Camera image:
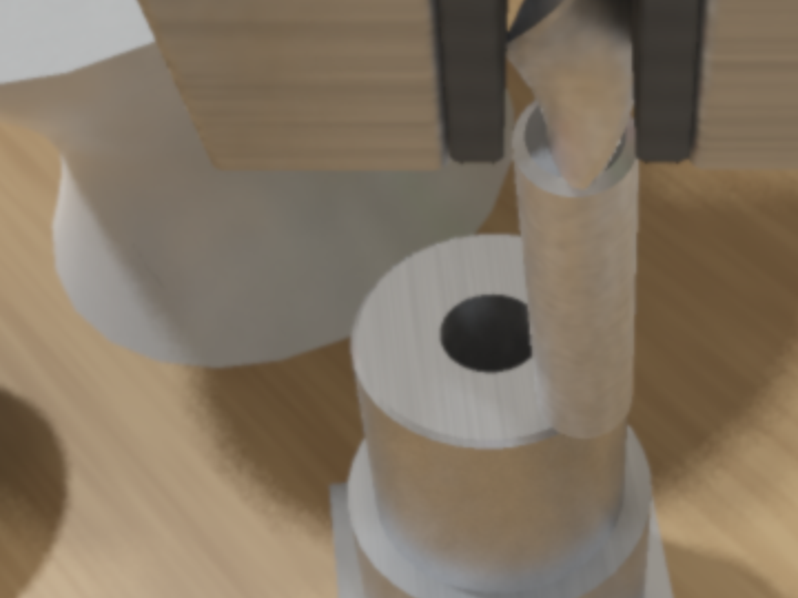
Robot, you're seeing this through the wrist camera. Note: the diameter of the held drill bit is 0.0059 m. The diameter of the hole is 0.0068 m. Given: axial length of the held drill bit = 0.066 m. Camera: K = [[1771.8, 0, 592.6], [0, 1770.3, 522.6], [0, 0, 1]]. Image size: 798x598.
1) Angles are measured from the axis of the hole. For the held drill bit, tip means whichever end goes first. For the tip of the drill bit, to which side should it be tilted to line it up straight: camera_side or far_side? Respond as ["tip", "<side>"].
["tip", "camera_side"]
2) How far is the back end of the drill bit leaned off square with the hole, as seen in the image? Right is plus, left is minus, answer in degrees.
-1.7°
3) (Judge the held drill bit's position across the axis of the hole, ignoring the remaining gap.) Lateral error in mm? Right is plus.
6 mm
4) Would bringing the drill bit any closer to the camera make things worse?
Yes
